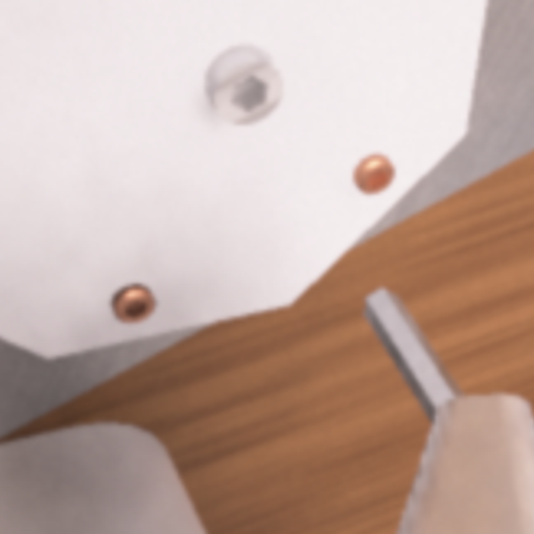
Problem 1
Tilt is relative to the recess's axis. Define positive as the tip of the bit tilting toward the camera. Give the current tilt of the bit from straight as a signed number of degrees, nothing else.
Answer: -20.3
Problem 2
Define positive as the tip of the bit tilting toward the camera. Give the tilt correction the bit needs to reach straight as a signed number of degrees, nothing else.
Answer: 20.3
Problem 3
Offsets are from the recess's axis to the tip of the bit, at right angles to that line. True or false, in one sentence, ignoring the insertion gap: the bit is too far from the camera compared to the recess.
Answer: False, it is not too far from the camera.
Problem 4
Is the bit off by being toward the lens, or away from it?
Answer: Toward the lens, 1.2 mm.
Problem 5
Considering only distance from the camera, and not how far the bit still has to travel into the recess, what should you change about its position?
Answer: Move it farther from the camera
